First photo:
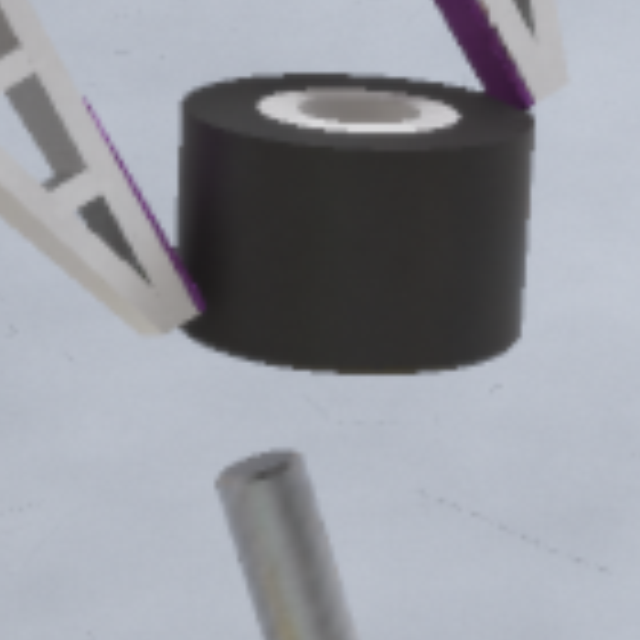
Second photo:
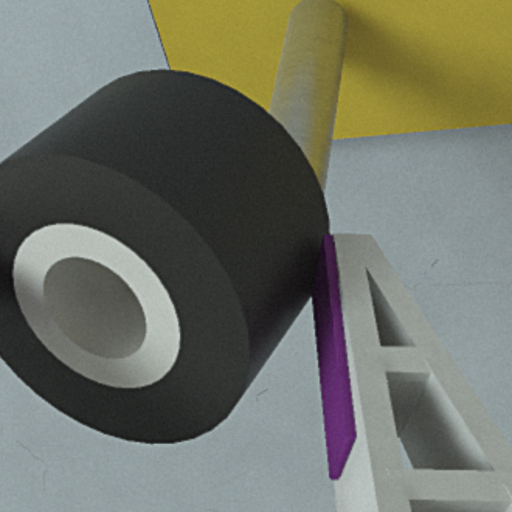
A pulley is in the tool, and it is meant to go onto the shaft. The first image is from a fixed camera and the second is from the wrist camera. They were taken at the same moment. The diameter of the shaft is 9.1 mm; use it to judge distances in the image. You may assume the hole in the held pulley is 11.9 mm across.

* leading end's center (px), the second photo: (192, 206)
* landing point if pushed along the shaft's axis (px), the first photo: (378, 436)
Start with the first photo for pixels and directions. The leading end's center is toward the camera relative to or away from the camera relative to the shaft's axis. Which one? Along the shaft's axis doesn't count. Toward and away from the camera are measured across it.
toward
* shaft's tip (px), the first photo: (257, 463)
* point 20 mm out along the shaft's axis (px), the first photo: (197, 270)
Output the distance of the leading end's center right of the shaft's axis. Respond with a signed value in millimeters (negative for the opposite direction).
12.0
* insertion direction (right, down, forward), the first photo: [0.29, 0.93, 0.22]
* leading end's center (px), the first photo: (346, 330)
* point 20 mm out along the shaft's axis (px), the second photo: (264, 324)
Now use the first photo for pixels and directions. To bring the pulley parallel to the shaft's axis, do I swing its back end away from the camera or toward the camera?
away
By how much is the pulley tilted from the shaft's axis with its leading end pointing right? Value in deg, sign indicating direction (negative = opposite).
-19
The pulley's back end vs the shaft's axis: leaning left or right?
right
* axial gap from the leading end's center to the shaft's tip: 10.9 mm
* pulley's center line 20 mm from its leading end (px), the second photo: (102, 300)
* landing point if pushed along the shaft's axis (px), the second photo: (209, 145)
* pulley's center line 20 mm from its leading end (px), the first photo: (357, 127)
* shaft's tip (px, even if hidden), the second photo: (286, 204)
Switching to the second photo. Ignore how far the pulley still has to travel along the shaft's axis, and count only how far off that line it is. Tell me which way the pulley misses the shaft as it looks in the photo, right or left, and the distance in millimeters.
Left, 10.8 millimeters
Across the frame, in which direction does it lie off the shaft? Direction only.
left
